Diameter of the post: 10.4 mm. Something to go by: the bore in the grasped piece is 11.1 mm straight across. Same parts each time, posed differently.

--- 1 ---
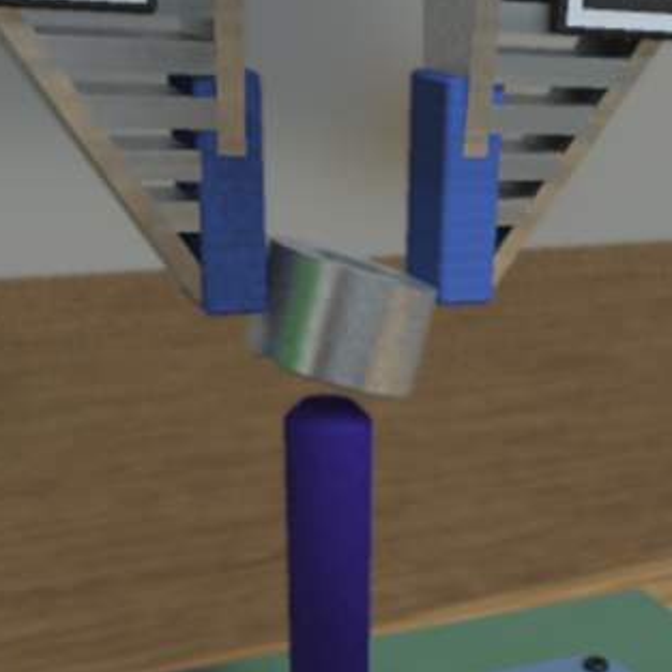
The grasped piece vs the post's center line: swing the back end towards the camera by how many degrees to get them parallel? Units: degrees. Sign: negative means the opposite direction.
+6

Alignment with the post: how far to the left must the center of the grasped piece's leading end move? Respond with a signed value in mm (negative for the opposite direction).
0.0

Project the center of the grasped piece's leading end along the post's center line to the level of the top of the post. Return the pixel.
x=328, y=402

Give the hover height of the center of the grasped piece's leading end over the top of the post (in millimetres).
3.8 mm

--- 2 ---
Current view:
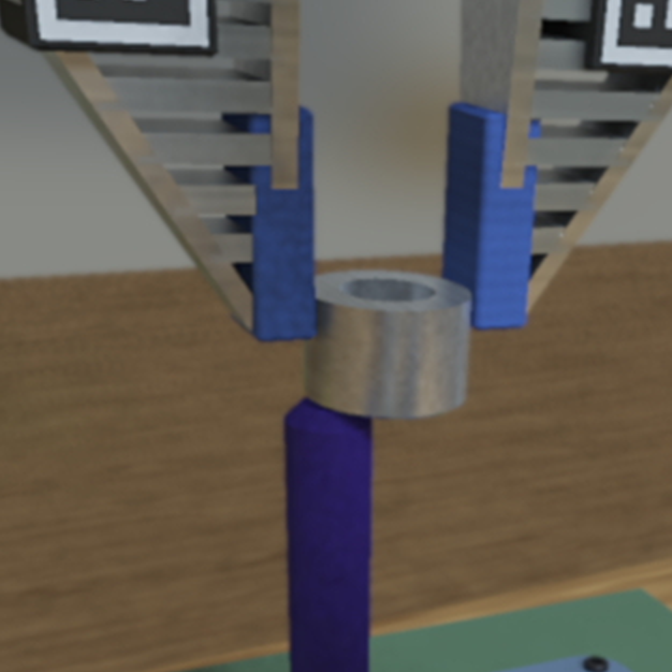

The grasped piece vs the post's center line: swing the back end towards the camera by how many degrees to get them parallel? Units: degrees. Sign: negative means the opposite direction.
0

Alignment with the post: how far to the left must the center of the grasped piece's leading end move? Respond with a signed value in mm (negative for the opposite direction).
+6.7

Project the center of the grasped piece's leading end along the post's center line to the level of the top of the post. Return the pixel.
x=385, y=395

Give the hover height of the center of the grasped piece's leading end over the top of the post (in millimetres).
0.2 mm

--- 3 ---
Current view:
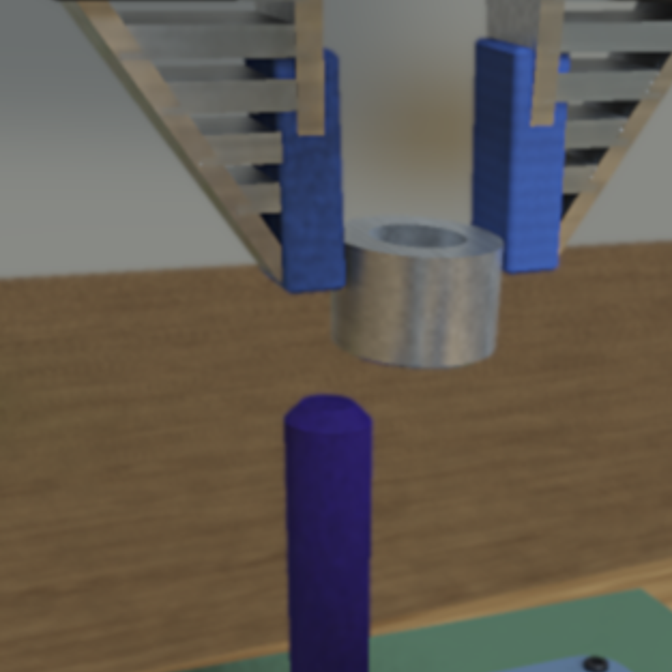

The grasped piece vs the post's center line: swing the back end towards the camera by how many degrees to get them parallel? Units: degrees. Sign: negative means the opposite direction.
-2

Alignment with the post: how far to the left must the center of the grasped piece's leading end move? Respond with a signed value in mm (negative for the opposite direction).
+9.8

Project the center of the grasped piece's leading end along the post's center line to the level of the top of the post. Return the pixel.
x=411, y=394

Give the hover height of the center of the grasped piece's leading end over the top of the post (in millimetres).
6.1 mm

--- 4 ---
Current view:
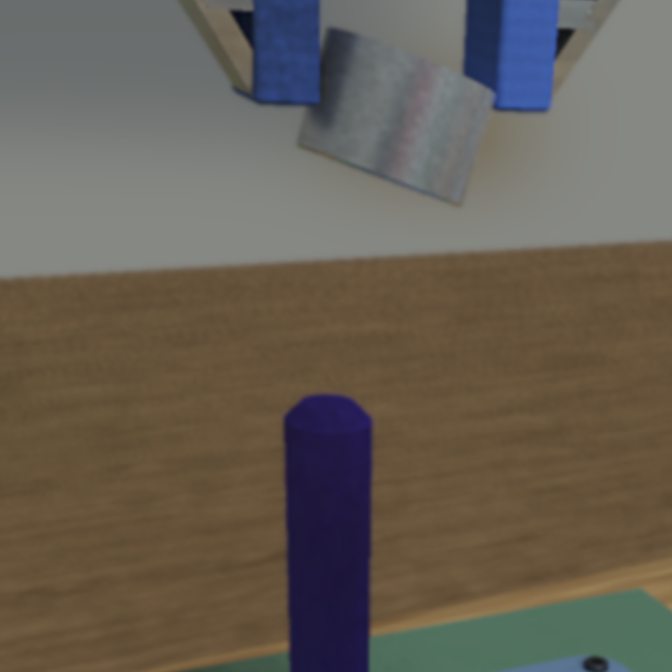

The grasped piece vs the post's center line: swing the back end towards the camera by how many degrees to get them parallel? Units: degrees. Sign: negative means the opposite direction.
+8

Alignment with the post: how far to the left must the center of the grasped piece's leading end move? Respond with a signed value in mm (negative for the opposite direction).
+5.7

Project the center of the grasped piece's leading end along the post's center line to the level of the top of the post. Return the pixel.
x=376, y=387

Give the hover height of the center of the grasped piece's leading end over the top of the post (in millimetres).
23.5 mm

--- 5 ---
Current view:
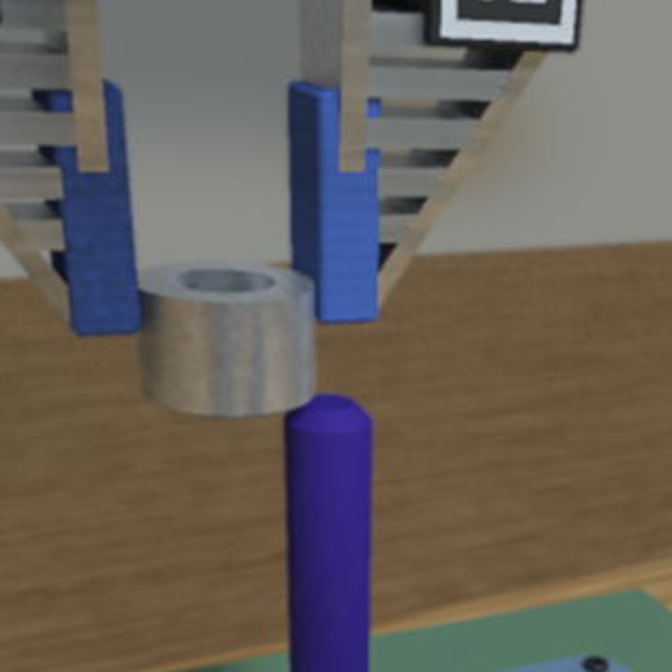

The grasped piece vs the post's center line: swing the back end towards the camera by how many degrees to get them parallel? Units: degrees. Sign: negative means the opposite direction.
0

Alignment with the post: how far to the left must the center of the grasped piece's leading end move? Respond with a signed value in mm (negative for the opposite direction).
-11.2

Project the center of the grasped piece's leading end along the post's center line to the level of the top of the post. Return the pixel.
x=229, y=408

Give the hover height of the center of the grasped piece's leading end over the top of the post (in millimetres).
1.9 mm
